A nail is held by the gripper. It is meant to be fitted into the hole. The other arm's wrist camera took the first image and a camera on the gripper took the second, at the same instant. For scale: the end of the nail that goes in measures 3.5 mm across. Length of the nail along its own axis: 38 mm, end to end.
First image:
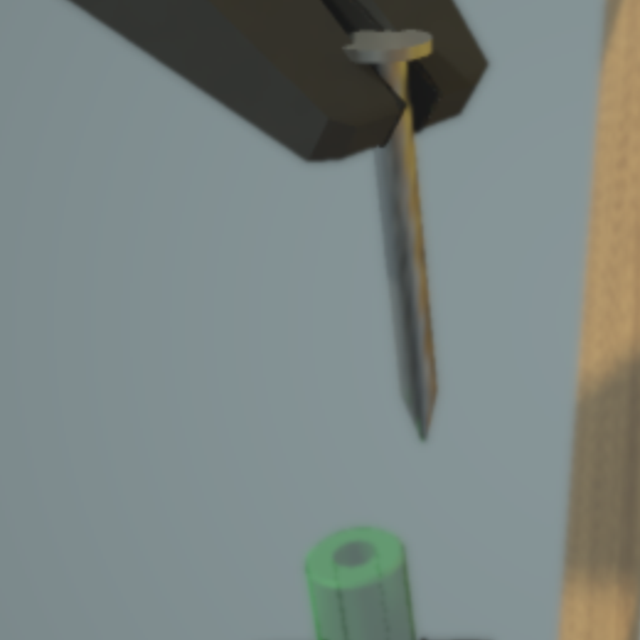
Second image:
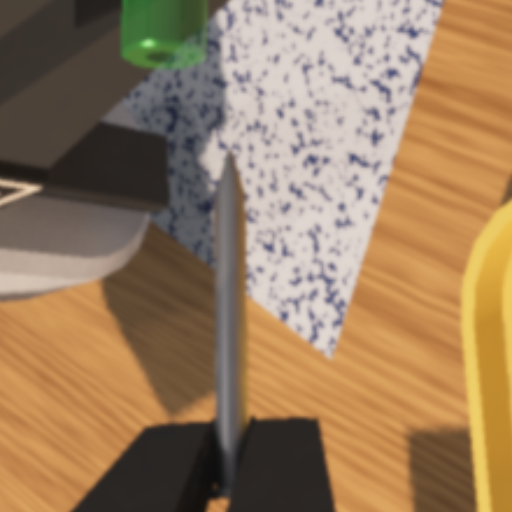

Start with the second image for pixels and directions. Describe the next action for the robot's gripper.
Move the nail 7 mm left and 2 mm closer to the camera. Then guide it straight in.
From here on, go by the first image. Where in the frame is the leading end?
(423, 441)
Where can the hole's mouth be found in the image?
(354, 553)
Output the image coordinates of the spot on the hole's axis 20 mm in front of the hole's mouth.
(327, 370)
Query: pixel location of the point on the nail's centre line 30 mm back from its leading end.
(393, 134)
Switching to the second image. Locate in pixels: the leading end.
(229, 150)
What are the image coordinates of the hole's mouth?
(164, 57)
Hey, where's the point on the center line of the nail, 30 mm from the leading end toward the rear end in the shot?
(231, 419)
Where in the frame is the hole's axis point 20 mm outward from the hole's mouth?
(160, 230)
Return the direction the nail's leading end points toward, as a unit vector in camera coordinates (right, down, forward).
[-0.05, -0.96, 0.26]
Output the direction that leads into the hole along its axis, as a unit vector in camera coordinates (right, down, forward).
[-0.04, -0.96, 0.27]
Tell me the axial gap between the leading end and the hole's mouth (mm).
10 mm
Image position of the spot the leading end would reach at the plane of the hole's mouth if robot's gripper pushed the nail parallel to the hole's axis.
(230, 64)
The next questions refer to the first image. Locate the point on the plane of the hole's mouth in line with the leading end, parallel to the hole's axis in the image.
(433, 531)
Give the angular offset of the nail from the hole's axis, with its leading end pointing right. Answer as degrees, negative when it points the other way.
-0.5
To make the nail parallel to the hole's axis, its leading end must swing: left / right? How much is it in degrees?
right, 0.5°
